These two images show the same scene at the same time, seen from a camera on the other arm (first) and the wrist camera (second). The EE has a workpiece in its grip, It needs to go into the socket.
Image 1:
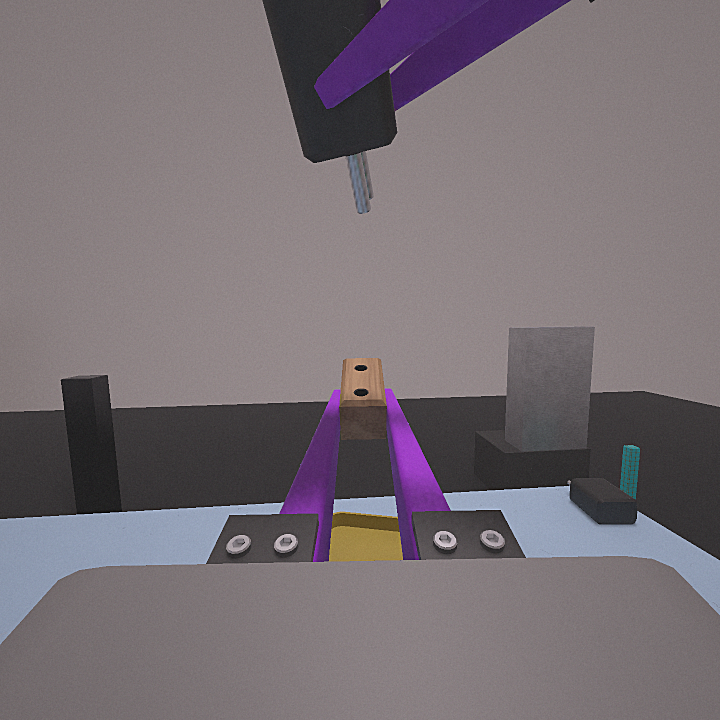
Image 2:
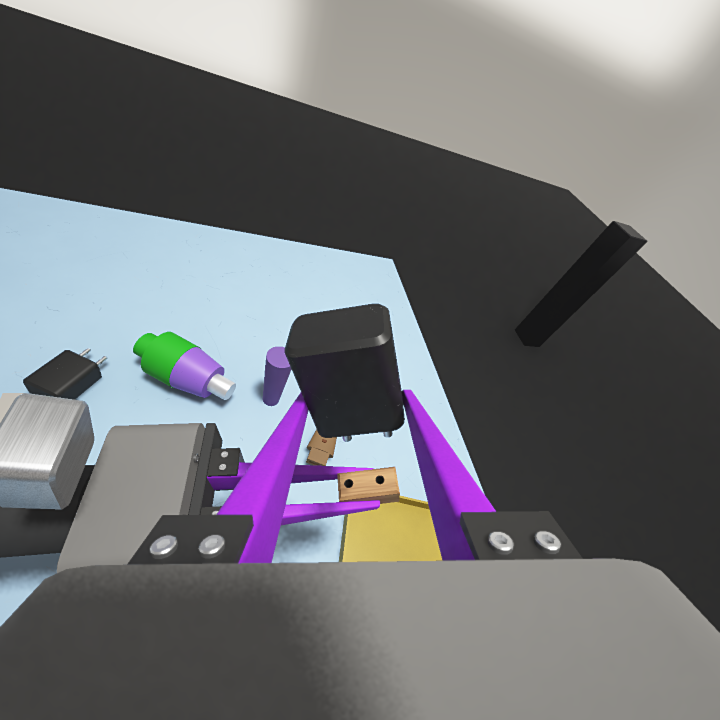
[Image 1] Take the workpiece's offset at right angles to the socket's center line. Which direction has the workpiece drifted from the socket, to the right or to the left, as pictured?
It has drifted to the right.
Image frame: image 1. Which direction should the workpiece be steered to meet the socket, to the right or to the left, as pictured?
It should be steered to the left.
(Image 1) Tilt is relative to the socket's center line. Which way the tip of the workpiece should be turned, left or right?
It should be turned to the left.
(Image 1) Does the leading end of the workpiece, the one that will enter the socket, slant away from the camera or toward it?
away
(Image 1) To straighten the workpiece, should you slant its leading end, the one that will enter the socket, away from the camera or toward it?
toward
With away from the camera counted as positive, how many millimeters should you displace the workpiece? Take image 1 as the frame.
-4.1 mm
